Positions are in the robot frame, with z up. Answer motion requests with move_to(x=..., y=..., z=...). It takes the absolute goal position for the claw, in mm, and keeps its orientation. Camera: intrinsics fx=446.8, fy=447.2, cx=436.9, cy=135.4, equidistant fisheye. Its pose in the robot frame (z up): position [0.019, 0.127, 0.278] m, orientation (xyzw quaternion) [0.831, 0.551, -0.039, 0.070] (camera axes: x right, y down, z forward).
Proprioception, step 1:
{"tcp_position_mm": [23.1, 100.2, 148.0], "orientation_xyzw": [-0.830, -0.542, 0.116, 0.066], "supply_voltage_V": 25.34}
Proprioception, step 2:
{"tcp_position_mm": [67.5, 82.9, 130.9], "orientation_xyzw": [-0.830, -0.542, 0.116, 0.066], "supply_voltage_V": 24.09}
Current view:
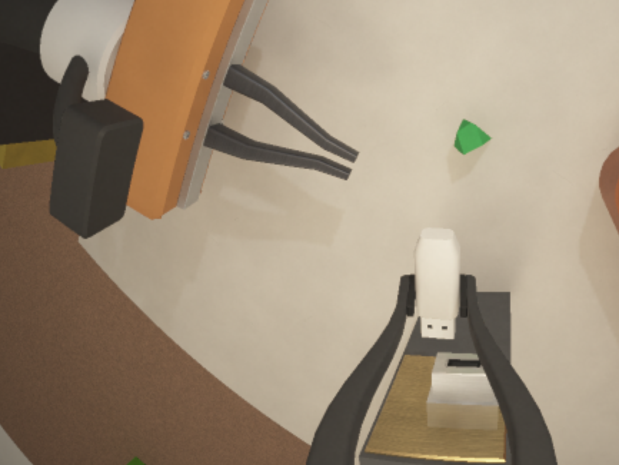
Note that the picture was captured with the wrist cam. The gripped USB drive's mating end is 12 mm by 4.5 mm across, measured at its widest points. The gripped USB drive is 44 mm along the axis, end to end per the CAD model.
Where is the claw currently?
[67.5, 82.9, 130.9]
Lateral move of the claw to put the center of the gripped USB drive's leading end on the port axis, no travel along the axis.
move_to(x=71.1, y=91.9, z=131.3)
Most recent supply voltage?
24.09 V
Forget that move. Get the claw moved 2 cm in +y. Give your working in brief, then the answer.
Now at [67.5, 82.9, 130.9]
Move by [0.0, 20.0, 0.0]
x: 67.5 + 0.0 = 67.5
y: 82.9 + 20.0 = 102.9
z: 130.9 + 0.0 = 130.9
Final answer: move_to(x=67.5, y=102.9, z=130.9)
